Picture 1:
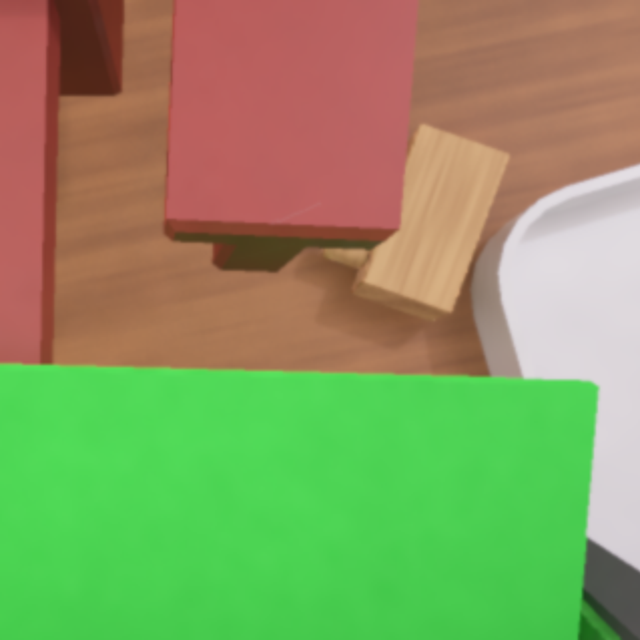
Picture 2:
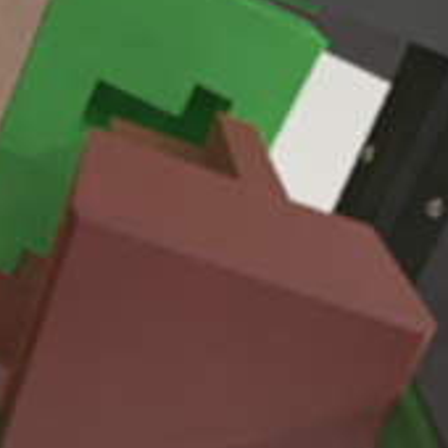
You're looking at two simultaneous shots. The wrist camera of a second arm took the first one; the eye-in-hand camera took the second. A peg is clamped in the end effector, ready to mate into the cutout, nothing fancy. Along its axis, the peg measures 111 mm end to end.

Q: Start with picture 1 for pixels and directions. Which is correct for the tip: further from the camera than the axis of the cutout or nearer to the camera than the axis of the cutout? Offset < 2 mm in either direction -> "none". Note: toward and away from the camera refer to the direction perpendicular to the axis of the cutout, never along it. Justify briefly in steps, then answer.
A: Picture 1: tip at (262, 256), cutout at (257, 382)
Picture 2: tip at (168, 164), cutout at (146, 132)
Let g be the gap along the axis, d the offset away from picture 1's camera, and s the offset to the right in picture 1
s ≈ -0.1 mm
In picture 1 it looks 17.3 mm out along the axis: 1.0 g - 0.05 d = 17.3
In picture 2 it looks 5.1 mm across the axis (right is positive): -0.92 d + 0.39 s = 5.1
Solving: g = 17.0 mm, d = -5.6 mm
Answer: nearer
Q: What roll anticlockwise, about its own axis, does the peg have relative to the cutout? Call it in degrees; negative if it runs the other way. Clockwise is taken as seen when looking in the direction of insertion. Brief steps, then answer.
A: Across its tip, its midline runs from (170, 252) to (355, 260)
Matched to the cutout, that would run from (170, 253) to (357, 258)
So it's rolled about 6° anticlockwise
Answer: 6
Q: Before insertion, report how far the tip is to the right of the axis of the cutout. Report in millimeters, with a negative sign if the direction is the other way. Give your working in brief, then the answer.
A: Tip at (262, 256), cutout at (257, 382)
Gap along the axis ≈ 17.1 mm
Pushed straight in, it lands at (256, 380)
Its miss has a component of 0.6 px to the left
Scale that way ≈ 7.04 px/mm
Offset = 0.6 / 7.04 = 0.1 mm
Answer: -0.1
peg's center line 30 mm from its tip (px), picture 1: (276, 25)
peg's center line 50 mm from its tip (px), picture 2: (175, 243)
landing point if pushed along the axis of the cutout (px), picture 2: (168, 144)
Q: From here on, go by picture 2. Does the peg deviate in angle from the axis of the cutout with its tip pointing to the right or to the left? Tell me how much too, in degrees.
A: left, 2°
